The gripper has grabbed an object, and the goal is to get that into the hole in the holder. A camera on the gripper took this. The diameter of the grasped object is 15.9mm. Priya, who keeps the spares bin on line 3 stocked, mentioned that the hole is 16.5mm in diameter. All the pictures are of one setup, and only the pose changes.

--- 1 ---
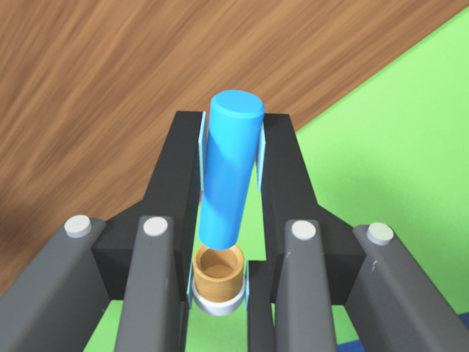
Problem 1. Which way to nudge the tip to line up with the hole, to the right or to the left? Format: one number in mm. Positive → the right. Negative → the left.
0.2
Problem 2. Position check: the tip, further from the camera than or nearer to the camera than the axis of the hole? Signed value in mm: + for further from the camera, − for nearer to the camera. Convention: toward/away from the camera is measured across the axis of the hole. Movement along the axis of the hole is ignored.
-2.7
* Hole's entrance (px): [218, 258]

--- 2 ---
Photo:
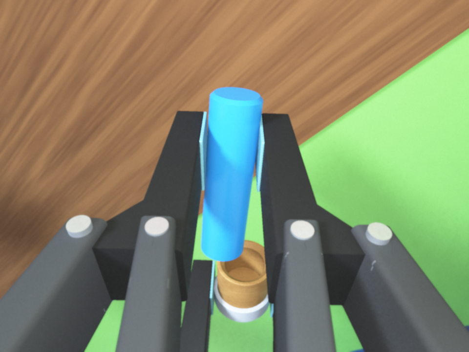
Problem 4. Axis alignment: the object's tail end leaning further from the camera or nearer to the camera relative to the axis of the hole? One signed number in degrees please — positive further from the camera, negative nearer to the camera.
10
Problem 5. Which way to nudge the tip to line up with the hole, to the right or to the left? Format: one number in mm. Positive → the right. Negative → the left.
9.1
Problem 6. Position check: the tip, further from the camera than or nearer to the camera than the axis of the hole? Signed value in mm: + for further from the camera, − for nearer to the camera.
-3.2
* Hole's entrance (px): [244, 260]

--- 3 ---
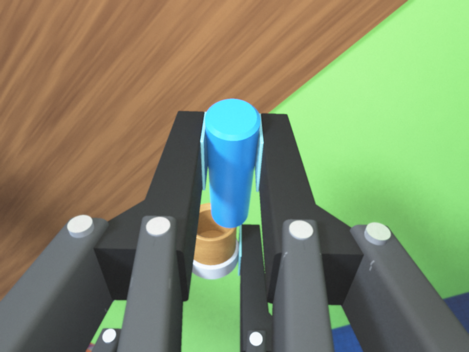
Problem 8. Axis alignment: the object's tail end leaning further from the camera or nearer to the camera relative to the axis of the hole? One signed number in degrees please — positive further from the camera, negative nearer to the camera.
-18
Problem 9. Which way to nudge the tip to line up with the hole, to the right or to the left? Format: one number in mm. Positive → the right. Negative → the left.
-8.0
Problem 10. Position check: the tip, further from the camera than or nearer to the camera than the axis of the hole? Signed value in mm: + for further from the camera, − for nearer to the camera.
0.3
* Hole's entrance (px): [211, 220]
